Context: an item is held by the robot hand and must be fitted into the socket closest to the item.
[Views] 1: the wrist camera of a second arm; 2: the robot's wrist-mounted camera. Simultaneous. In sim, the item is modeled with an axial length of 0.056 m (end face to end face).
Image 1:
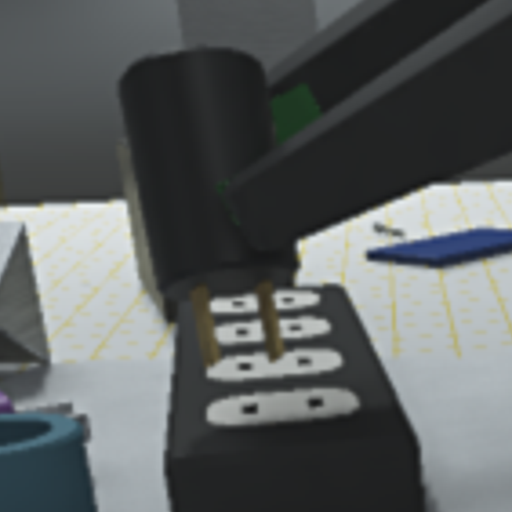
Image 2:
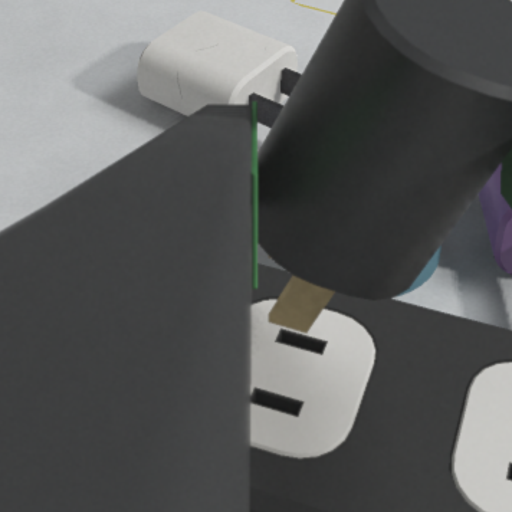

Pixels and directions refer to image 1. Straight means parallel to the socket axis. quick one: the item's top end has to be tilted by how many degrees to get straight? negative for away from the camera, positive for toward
+22°
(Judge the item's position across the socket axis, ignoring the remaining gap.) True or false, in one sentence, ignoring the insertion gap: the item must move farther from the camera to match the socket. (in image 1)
True, it must move farther from the camera.
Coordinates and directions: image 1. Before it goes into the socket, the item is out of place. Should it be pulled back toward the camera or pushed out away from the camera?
Pushed out
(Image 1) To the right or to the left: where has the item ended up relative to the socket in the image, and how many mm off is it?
To the left, 6.0 mm
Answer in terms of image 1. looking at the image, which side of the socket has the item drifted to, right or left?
left
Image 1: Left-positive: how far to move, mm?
-6.0 mm
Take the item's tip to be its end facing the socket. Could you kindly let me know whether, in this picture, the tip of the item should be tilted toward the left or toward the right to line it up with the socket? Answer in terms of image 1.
The tip should be tilted toward the left.
